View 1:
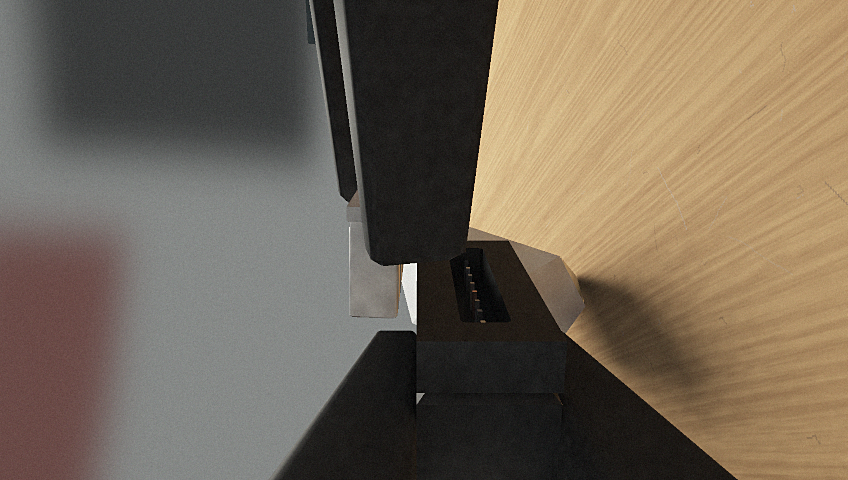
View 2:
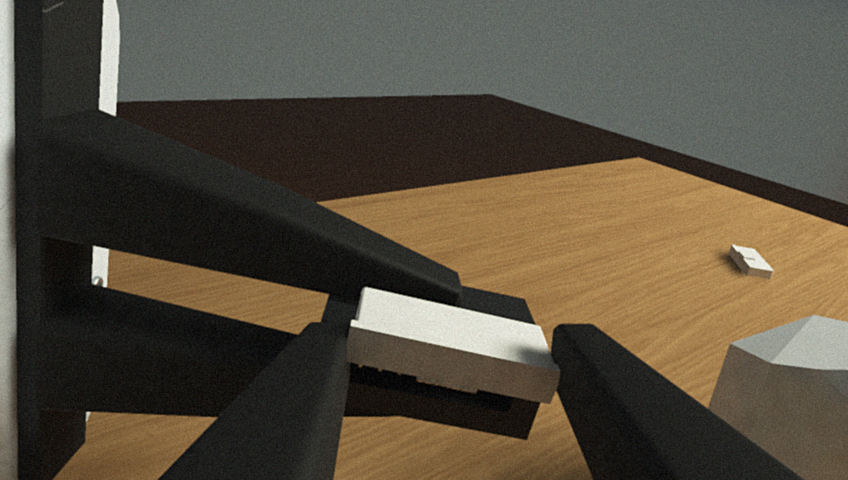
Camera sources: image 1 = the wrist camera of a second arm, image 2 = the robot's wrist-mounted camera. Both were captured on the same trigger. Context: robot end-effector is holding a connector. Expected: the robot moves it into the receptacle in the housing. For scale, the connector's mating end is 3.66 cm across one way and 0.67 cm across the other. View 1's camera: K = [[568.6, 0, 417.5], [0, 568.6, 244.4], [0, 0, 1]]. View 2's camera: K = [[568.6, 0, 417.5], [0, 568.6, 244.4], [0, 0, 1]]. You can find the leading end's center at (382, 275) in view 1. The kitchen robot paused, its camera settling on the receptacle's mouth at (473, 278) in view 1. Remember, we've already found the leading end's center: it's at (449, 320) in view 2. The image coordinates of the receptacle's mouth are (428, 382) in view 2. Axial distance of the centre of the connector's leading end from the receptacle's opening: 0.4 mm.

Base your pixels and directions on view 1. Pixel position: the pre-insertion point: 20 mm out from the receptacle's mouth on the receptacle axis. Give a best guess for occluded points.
(477, 159)
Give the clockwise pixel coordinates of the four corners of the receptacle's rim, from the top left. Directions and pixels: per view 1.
(447, 248), (482, 248), (512, 322), (460, 322)
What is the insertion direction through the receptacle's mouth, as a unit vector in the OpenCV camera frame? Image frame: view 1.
[0.00, 0.96, 0.27]
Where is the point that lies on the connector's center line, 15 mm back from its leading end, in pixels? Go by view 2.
(453, 363)
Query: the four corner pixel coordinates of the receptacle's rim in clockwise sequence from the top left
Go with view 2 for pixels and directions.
(345, 351), (517, 385), (508, 412), (338, 380)
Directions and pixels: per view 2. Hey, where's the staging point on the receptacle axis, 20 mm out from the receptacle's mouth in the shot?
(432, 447)
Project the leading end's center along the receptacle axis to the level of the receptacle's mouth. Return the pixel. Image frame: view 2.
(448, 319)
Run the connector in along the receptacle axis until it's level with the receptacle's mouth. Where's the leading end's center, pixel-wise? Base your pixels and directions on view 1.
(382, 277)
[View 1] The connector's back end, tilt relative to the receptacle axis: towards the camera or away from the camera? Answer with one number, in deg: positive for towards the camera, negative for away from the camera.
0
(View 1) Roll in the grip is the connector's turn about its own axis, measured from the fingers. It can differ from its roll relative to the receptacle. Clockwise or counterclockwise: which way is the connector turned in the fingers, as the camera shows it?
clockwise
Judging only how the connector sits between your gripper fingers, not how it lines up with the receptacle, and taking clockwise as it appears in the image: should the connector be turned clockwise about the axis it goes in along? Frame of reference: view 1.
No
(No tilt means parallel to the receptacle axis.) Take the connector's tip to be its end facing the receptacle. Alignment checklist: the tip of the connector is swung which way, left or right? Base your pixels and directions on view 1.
left
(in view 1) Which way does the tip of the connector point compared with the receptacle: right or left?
Left
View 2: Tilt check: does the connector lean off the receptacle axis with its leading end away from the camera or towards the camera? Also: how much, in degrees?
Towards, 2°
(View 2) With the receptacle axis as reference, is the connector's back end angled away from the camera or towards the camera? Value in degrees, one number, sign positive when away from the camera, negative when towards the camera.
2
